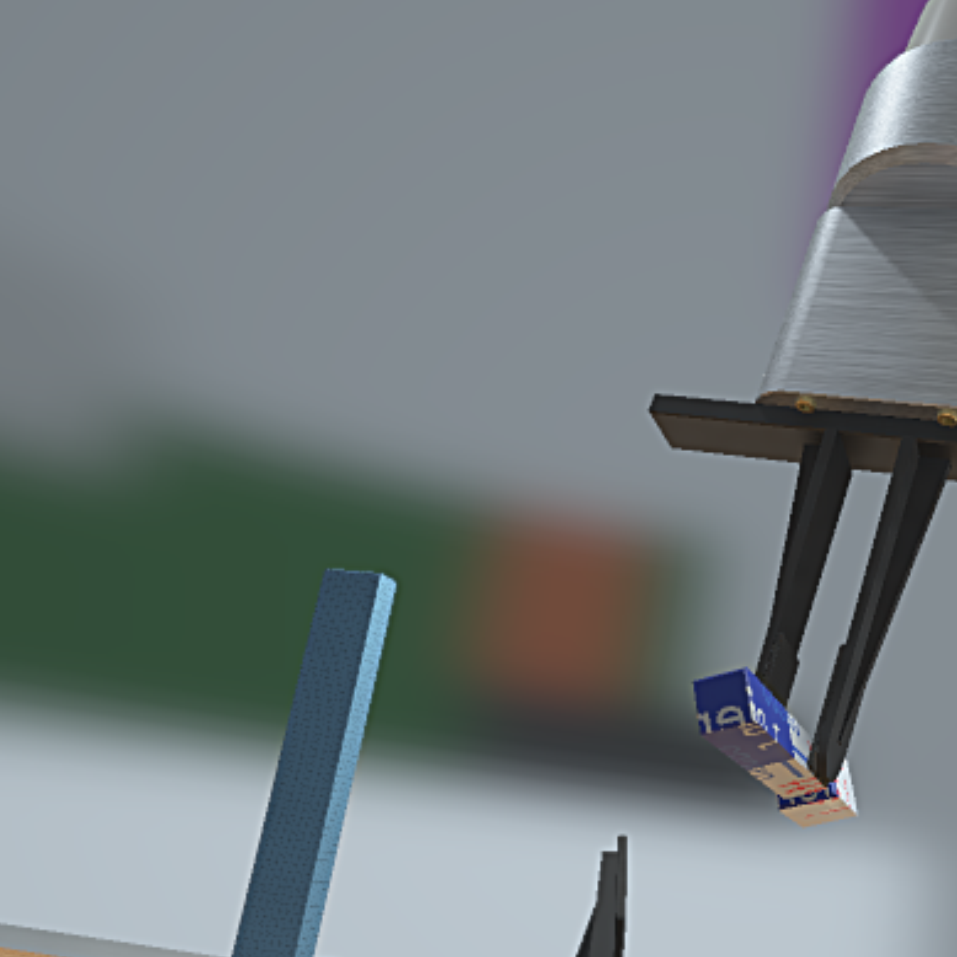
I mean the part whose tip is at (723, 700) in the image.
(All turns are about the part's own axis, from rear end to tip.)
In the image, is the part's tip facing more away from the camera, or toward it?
Toward
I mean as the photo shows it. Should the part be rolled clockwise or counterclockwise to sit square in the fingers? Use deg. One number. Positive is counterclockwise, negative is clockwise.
-26
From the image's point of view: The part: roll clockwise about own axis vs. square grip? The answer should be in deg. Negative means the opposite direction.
-26
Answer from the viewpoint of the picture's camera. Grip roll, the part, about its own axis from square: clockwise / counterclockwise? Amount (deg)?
Counterclockwise, 26 degrees
